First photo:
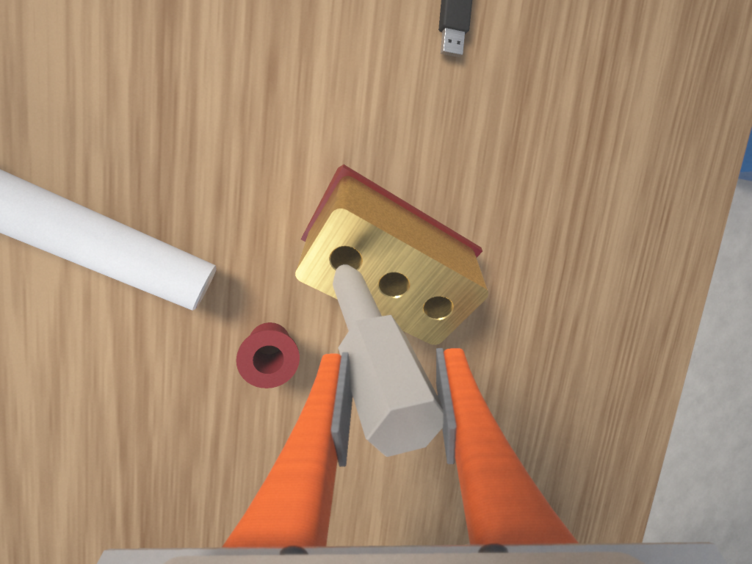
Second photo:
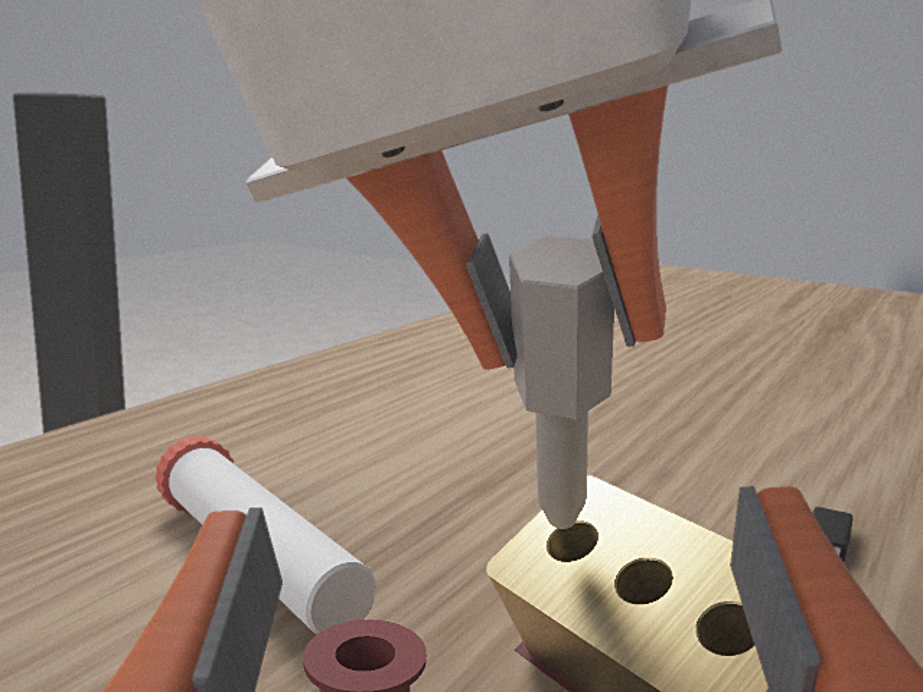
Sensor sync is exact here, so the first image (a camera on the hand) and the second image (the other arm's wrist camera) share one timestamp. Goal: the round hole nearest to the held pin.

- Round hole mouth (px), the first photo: [345, 260]
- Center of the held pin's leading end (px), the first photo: [344, 272]
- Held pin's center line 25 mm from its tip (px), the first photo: [357, 304]
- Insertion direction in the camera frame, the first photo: [0.02, -0.59, 0.81]
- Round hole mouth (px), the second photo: [572, 540]
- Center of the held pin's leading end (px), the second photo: [562, 518]
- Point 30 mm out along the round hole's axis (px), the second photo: [540, 467]
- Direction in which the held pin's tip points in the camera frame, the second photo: [0.07, 0.81, 0.58]
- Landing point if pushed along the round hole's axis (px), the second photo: [572, 541]
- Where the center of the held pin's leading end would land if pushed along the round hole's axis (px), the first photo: [345, 260]
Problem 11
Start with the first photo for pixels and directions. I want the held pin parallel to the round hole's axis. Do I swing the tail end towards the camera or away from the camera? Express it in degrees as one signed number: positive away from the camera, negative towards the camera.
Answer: 5
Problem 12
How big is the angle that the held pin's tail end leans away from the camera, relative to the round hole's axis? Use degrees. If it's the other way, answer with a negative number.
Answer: -5
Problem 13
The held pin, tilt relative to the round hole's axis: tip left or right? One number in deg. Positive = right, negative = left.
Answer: -17
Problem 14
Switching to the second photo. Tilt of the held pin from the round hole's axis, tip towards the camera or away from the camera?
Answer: Away
